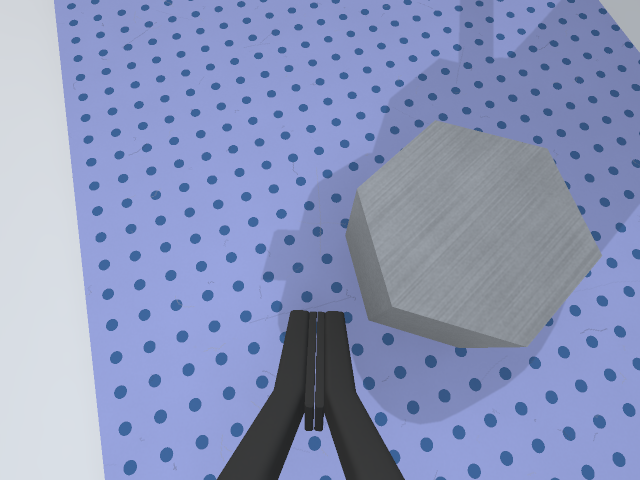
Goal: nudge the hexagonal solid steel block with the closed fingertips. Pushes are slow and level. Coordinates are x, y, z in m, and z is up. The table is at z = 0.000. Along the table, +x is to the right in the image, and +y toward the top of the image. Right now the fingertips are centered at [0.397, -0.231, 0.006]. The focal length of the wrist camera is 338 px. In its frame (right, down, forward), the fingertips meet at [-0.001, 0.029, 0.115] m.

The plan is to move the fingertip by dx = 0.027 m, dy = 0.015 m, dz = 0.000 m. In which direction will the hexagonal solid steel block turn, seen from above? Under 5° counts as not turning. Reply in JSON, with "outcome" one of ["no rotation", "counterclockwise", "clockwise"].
{"outcome": "no rotation"}

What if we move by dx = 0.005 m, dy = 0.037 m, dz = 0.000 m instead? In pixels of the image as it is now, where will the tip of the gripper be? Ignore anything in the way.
[330, 221]

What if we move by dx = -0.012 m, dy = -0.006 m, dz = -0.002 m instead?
[282, 340]

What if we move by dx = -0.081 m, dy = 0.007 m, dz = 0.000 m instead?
[82, 303]
